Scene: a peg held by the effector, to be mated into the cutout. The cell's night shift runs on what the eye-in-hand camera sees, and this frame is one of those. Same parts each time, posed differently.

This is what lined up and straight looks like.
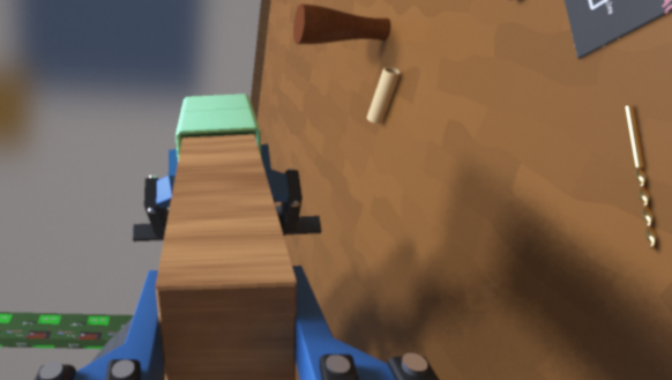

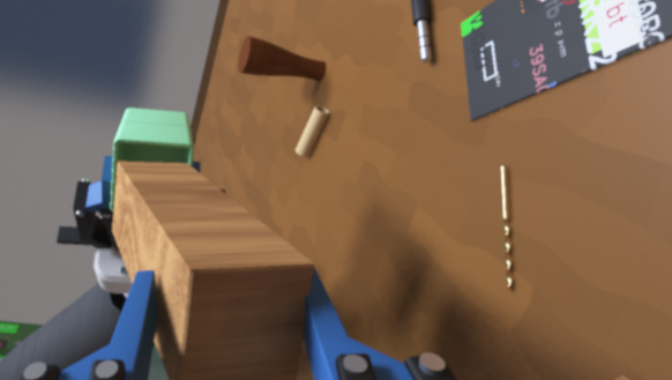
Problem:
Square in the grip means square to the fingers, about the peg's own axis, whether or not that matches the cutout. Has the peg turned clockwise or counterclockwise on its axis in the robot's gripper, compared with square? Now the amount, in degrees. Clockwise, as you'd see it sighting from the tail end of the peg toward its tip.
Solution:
Clockwise, 10°
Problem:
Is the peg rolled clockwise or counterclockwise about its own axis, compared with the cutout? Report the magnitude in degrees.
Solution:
Clockwise, 2°
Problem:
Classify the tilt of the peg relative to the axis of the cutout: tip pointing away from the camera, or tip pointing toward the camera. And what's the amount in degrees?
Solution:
Away, 7°
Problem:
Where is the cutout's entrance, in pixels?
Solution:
(151,179)
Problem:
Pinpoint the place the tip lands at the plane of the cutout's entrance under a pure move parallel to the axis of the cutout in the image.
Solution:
(151,184)

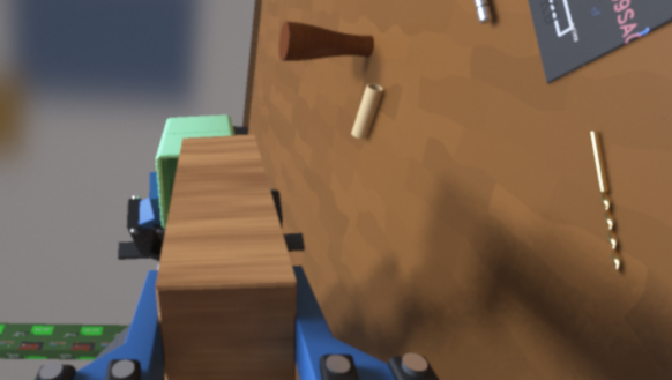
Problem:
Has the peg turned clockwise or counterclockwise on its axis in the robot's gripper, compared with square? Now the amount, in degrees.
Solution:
0°
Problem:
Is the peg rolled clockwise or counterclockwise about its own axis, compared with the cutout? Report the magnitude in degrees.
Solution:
0°
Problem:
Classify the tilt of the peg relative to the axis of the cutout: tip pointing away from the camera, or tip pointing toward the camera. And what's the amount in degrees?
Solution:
Toward, 1°
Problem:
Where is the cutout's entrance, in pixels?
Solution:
(199,191)
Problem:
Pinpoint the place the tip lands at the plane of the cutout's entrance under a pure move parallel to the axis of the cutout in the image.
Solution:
(219,168)

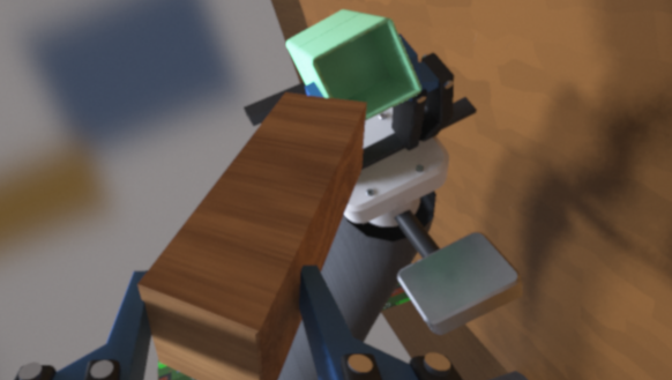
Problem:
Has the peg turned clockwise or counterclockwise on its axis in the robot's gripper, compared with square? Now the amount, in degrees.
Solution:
Counterclockwise, 4°
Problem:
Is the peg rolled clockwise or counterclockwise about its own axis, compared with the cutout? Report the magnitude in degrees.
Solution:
Clockwise, 26°
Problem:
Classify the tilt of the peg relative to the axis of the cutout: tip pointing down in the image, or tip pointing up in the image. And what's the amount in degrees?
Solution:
Up, 15°
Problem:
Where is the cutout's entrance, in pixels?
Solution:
(366,75)
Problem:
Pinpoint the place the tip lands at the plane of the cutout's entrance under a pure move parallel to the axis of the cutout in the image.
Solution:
(312,116)

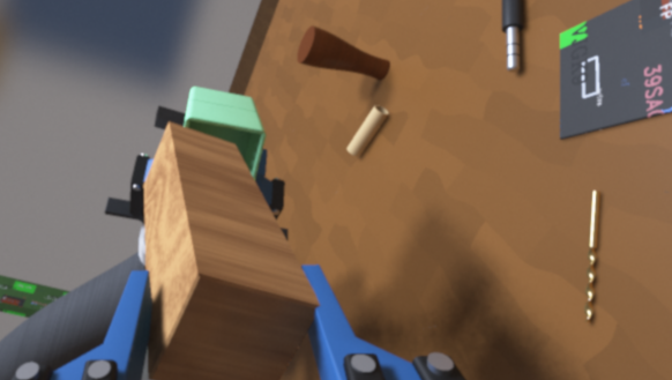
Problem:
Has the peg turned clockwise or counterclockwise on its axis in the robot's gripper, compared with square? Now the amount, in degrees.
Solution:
Clockwise, 26°
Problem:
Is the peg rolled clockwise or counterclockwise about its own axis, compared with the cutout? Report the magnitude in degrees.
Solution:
Clockwise, 11°
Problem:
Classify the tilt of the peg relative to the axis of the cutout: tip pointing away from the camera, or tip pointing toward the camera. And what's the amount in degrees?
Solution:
Toward, 2°
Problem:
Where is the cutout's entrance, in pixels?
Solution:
(218,161)
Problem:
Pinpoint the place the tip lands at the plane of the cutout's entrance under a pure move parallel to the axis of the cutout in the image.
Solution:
(189,157)

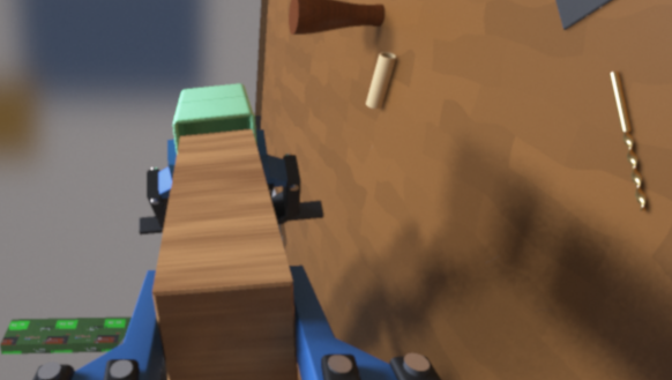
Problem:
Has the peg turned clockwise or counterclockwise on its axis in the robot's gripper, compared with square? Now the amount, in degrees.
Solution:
Counterclockwise, 3°
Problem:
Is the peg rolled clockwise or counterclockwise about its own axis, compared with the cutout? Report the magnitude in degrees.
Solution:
0°
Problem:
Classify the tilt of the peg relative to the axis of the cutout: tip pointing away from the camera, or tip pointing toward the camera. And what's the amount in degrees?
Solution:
Toward, 1°
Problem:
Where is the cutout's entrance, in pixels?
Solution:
(217,154)
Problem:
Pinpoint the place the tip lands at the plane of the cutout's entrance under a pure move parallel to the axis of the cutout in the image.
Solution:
(219,158)
